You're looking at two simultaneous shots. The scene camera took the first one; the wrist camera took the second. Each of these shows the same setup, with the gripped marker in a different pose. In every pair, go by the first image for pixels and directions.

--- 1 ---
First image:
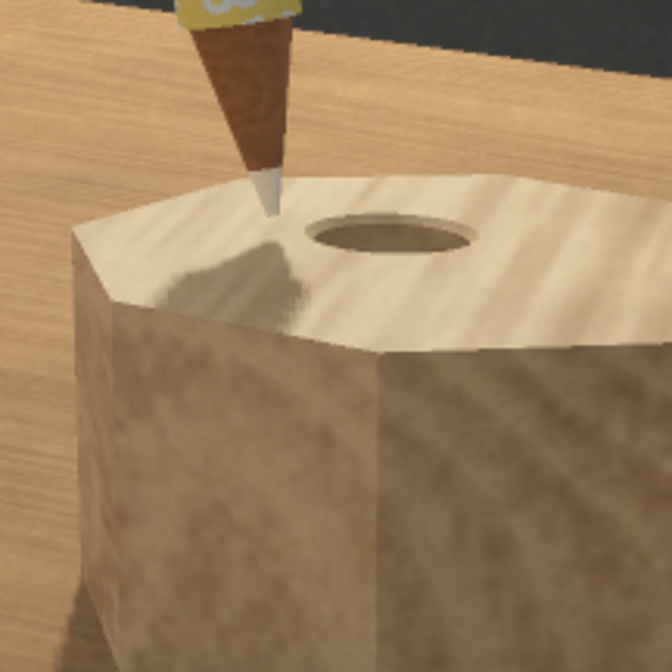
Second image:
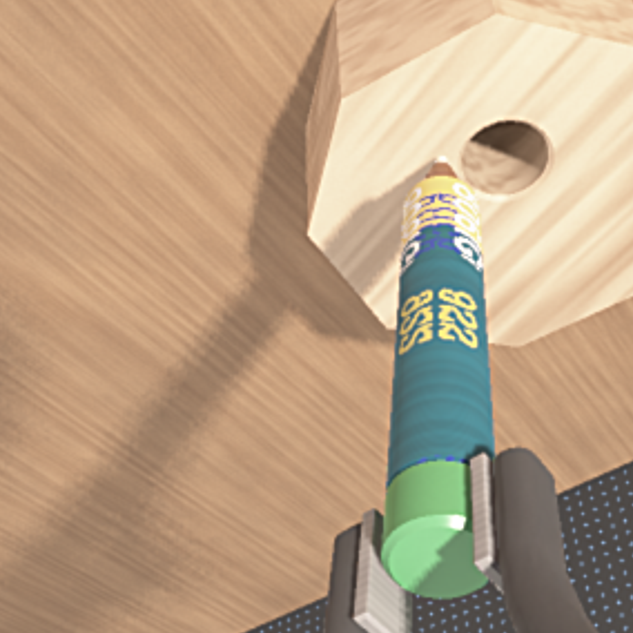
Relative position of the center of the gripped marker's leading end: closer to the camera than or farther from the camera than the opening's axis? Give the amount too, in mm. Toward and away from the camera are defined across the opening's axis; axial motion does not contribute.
closer, 3.7 mm

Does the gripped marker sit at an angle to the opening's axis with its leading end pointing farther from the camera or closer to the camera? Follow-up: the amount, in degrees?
closer, 5°

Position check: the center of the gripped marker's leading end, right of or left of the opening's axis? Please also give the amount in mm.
left, 15.0 mm

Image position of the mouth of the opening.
(391, 233)

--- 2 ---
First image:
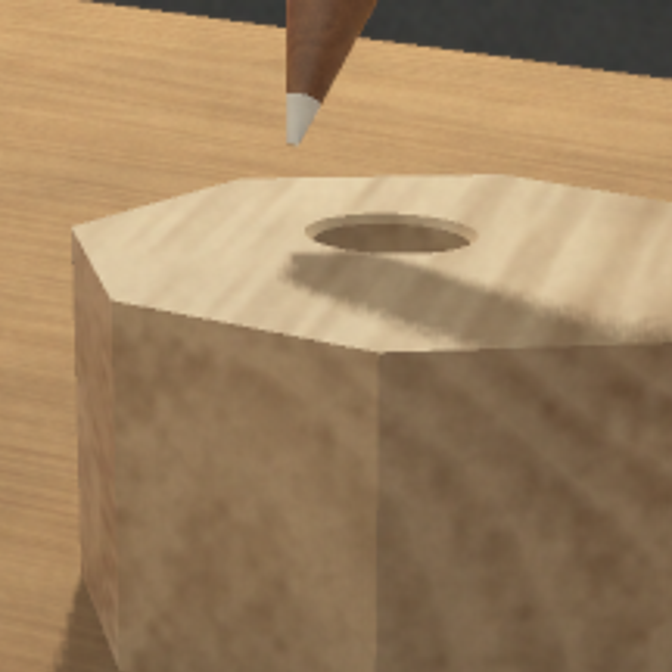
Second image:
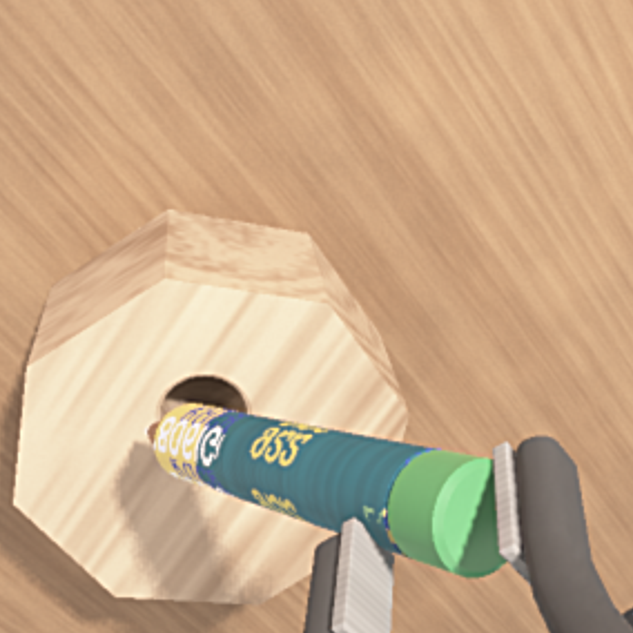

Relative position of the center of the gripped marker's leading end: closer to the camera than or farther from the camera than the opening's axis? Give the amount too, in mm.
closer, 1.4 mm

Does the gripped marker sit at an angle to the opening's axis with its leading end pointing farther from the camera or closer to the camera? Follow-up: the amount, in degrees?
closer, 31°

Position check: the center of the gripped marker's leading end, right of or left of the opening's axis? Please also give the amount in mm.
left, 12.7 mm

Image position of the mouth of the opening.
(391, 233)

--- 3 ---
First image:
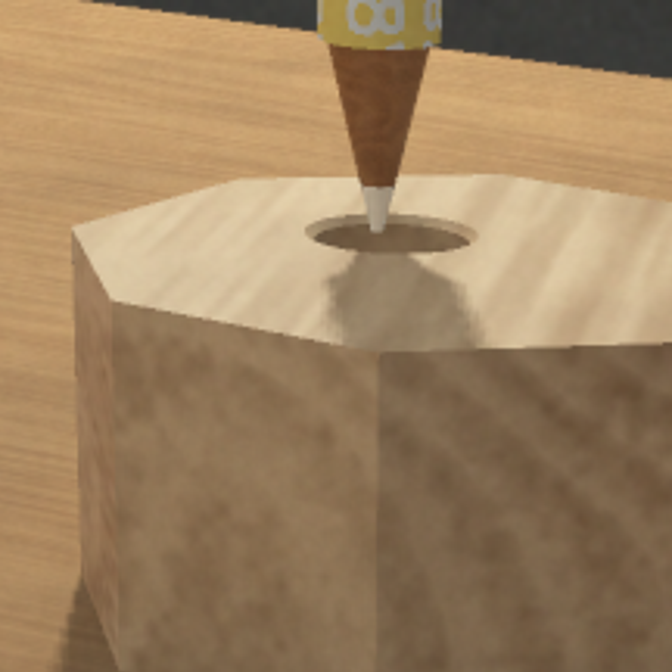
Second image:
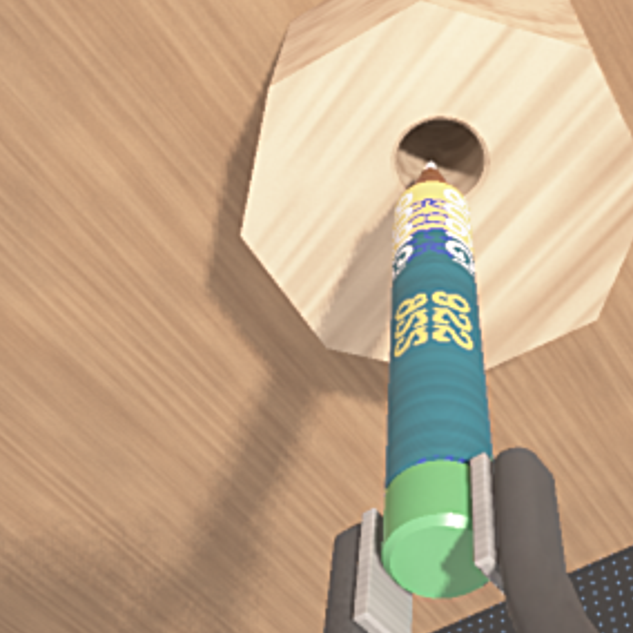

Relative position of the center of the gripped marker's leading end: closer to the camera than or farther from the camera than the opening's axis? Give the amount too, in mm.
closer, 1.1 mm

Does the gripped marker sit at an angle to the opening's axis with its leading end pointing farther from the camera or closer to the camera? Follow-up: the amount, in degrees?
0°

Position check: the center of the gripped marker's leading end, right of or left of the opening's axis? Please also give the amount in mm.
left, 1.9 mm

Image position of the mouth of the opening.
(391, 233)

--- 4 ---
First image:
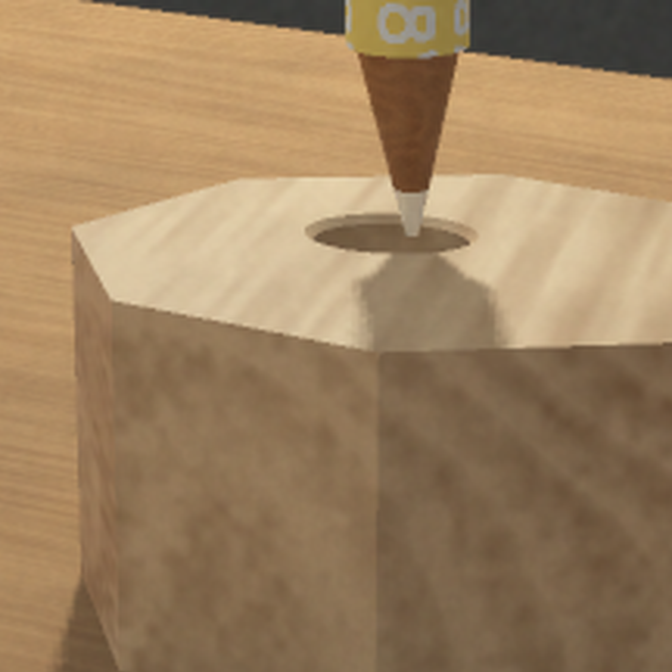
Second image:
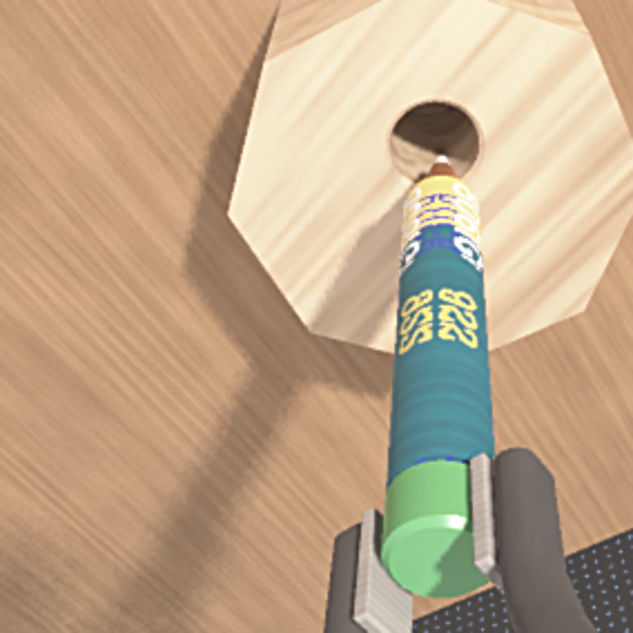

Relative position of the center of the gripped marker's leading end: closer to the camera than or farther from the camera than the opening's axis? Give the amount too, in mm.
closer, 1.4 mm

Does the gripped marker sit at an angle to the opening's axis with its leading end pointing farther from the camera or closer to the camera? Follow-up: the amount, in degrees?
farther, 2°

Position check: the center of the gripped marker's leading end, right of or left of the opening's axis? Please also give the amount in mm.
right, 2.6 mm

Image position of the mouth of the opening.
(391, 233)

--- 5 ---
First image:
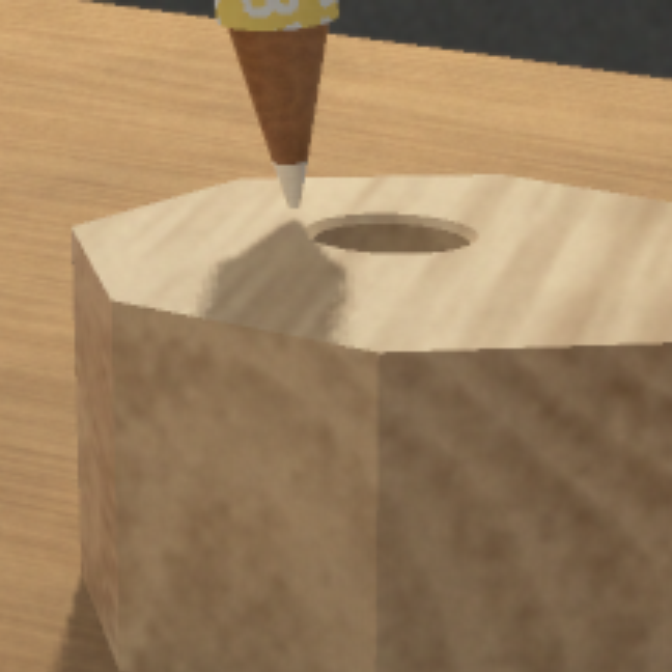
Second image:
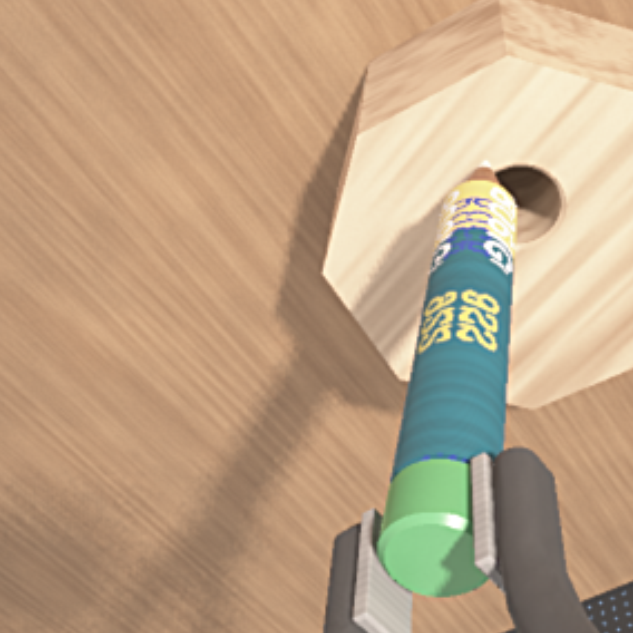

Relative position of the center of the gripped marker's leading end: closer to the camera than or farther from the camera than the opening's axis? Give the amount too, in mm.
farther, 6.8 mm

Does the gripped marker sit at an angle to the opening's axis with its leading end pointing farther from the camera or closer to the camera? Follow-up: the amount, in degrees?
farther, 2°

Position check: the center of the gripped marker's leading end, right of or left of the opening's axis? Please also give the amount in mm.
left, 12.6 mm

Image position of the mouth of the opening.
(391, 233)

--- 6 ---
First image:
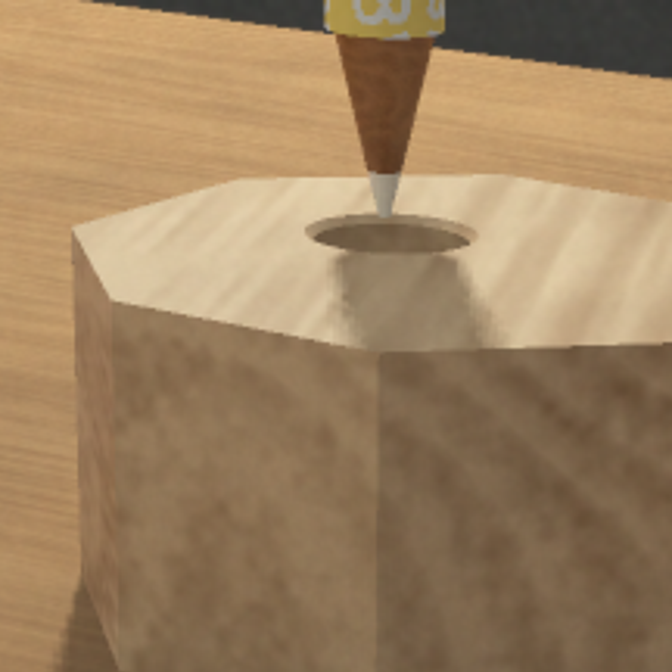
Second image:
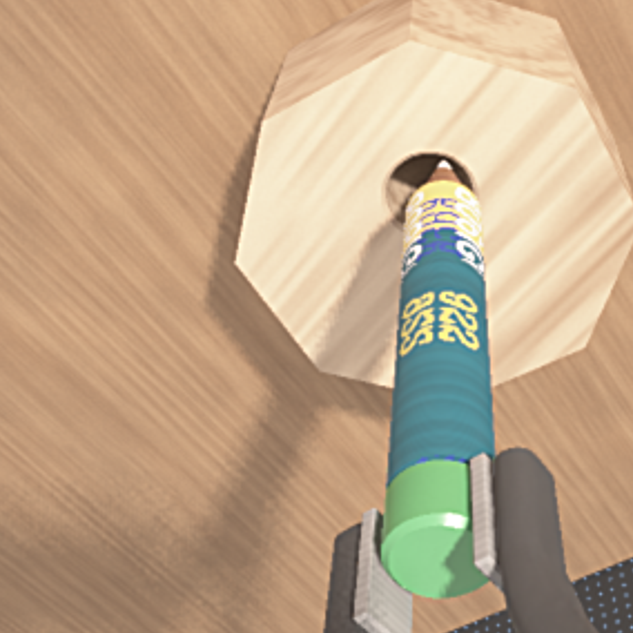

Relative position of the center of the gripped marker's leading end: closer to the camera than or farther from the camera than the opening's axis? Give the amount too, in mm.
farther, 8.6 mm

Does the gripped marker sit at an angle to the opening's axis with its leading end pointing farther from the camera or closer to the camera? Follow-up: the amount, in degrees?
0°

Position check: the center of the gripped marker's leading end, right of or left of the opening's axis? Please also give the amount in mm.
left, 1.0 mm

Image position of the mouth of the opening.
(391, 233)
